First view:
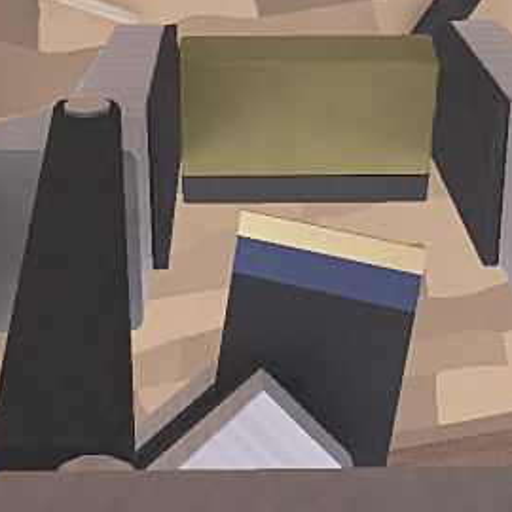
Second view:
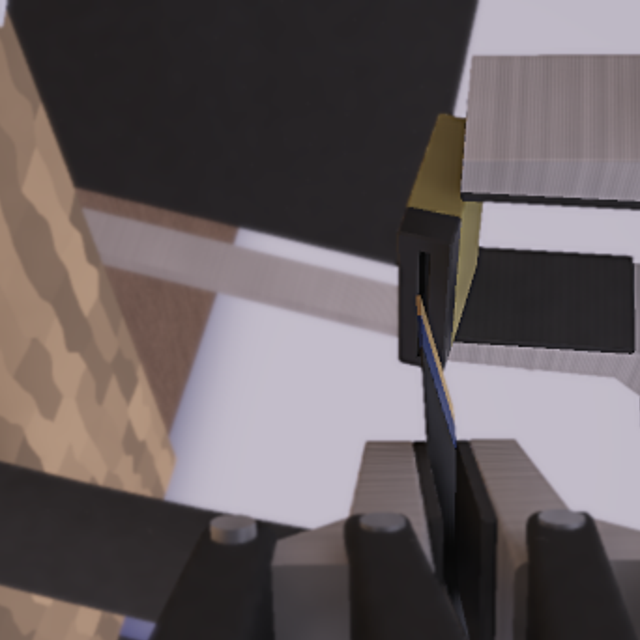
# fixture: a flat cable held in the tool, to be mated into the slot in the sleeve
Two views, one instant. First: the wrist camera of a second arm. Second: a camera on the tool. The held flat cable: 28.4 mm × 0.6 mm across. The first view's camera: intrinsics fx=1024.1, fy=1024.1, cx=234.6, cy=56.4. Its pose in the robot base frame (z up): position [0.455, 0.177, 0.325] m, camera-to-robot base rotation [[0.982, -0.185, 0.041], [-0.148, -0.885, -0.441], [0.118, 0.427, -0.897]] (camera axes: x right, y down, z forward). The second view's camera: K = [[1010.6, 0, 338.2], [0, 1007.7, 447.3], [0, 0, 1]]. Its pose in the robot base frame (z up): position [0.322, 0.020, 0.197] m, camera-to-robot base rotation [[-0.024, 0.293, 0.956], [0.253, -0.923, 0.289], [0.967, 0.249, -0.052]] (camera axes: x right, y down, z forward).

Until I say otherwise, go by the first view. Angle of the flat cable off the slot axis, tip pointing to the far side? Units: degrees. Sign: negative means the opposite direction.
18.4

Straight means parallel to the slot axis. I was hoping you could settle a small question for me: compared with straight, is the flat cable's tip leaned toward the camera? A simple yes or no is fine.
No

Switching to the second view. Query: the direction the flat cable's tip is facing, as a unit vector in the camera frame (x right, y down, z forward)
[0.00, -0.82, 0.58]

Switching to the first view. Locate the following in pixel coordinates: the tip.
[333, 229]

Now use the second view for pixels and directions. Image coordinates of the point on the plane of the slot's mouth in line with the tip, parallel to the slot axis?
[444, 330]

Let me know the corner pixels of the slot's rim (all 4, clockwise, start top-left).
[419, 252], [428, 254], [424, 359], [416, 357]

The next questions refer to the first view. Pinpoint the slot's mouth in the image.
[303, 188]

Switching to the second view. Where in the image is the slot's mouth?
[422, 310]

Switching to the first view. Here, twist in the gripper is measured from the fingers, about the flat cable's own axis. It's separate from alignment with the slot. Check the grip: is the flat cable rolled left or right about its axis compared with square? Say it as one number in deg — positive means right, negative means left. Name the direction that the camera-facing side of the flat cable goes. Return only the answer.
-13.5

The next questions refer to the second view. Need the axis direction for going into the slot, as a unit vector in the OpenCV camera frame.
[0.30, -0.86, 0.41]

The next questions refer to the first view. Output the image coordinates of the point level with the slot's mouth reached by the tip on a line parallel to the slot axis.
[334, 202]

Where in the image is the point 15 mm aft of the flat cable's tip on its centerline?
[317, 321]

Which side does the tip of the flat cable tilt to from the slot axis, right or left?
Right

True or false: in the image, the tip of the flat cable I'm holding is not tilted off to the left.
True

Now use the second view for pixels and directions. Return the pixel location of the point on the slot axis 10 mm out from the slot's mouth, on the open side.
[405, 362]

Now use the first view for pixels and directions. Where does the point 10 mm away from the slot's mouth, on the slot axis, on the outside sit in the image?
[301, 240]

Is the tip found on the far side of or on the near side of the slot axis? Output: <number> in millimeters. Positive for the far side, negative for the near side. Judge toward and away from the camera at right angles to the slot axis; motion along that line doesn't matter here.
-3.3

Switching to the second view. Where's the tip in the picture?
[436, 355]

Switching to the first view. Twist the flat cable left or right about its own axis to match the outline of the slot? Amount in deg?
13.5 degrees right

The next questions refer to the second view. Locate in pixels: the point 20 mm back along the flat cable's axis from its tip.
[443, 458]

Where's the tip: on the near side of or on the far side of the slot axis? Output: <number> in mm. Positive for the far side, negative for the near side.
3.8
